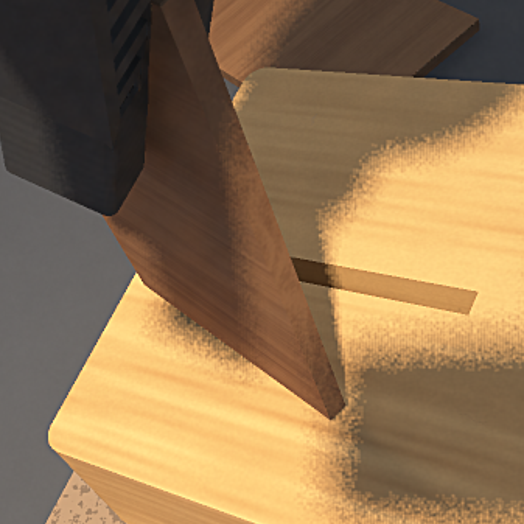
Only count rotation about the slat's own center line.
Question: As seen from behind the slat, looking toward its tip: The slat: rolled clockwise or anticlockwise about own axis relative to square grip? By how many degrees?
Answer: Clockwise, 20°

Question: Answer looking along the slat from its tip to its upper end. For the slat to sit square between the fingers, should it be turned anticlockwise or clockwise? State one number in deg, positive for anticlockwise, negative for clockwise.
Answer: -20

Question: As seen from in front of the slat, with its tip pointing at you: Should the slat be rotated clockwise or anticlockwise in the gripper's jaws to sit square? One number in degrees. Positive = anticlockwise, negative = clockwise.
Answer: -20

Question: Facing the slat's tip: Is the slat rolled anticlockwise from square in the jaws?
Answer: Yes
